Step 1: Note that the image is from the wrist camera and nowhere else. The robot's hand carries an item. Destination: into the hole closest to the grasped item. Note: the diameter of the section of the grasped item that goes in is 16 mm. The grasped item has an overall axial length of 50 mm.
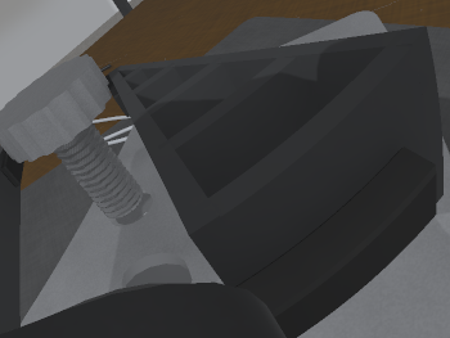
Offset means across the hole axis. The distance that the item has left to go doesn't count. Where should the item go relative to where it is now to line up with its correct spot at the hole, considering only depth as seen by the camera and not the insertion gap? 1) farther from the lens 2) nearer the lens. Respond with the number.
1
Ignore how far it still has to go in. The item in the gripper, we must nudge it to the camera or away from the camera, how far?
Away from the camera, 17.3 mm.
